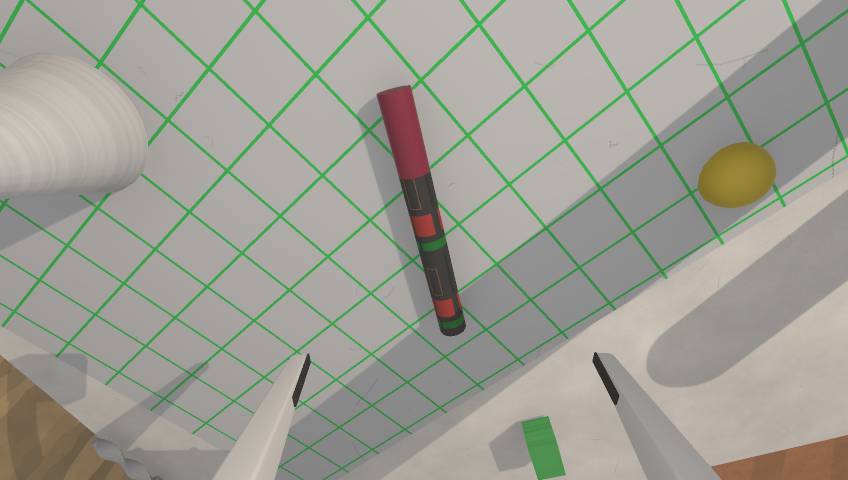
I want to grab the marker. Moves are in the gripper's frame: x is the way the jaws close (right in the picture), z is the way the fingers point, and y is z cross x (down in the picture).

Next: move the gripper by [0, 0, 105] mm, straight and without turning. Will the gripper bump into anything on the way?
Yes.
